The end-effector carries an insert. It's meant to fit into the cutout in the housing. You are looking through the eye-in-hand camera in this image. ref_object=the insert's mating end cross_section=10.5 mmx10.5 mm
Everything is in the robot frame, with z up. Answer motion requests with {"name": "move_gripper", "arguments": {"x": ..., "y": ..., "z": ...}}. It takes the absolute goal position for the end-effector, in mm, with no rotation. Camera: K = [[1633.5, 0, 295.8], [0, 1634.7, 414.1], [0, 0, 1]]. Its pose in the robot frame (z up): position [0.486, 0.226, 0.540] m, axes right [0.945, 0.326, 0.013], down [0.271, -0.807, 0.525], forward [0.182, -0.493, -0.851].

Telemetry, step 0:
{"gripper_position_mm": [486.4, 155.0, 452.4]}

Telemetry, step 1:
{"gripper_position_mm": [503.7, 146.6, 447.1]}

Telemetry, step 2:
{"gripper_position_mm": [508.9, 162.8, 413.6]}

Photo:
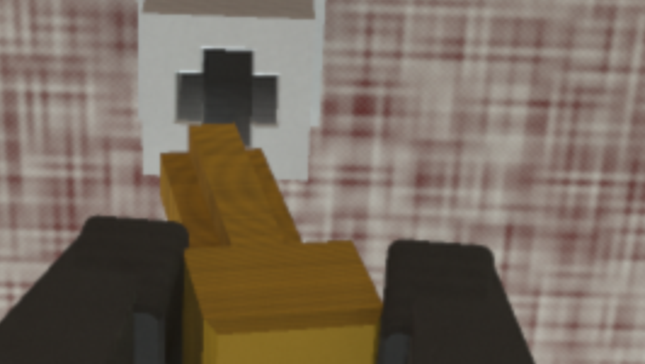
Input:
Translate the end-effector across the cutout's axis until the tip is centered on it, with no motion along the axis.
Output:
{"name": "move_gripper", "arguments": {"x": 510.2, "y": 162.8, "z": 413.6}}
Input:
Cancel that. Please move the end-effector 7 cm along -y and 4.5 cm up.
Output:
{"name": "move_gripper", "arguments": {"x": 508.9, "y": 92.8, "z": 458.6}}
